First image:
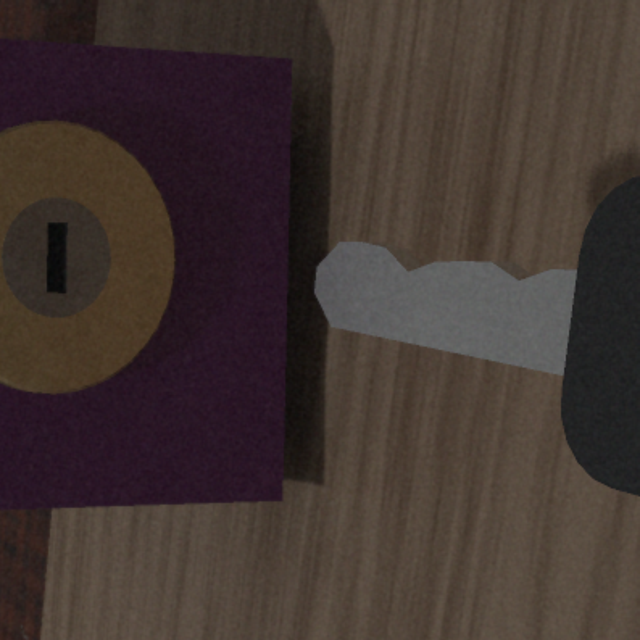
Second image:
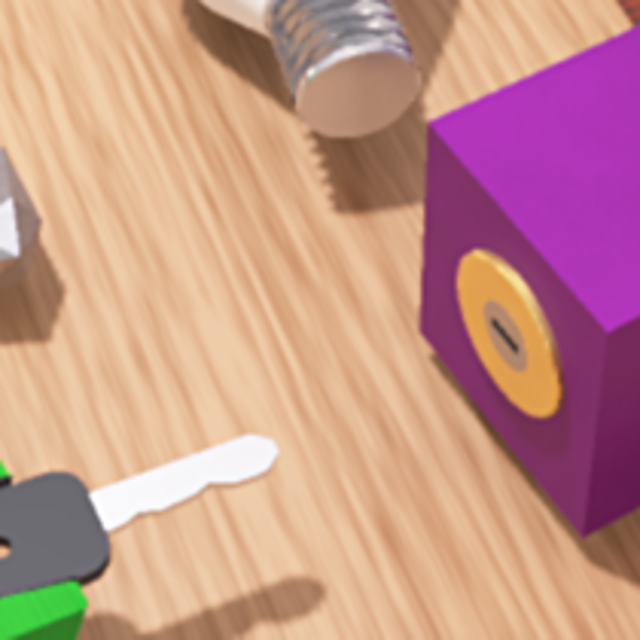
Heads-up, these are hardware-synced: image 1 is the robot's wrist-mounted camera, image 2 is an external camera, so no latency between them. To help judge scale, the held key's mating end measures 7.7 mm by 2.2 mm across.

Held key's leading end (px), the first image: [326, 279]
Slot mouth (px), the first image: [56, 257]
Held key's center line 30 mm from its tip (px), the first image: [569, 320]
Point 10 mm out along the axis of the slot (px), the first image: [96, 253]
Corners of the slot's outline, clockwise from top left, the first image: [47, 222], [67, 222], [66, 293], [46, 292]
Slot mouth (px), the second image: [505, 336]
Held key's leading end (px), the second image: [275, 450]
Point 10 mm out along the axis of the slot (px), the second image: [457, 360]
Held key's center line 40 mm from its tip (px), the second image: [51, 533]
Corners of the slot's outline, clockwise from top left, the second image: [492, 316], [518, 347], [518, 356], [492, 325]
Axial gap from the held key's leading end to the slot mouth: 44.2 mm
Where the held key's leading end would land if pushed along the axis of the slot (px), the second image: [491, 341]
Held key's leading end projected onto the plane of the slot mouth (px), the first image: [100, 291]

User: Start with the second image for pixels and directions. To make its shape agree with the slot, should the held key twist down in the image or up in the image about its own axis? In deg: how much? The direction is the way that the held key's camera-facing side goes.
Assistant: 0°

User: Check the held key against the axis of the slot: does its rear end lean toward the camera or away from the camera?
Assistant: Away

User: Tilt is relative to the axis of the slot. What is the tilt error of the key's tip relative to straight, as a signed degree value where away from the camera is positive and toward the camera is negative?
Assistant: -4°

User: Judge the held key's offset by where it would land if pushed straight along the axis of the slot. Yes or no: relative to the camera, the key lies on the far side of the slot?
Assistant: Yes

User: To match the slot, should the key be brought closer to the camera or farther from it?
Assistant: Closer

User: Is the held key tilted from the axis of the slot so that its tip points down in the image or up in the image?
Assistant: Down
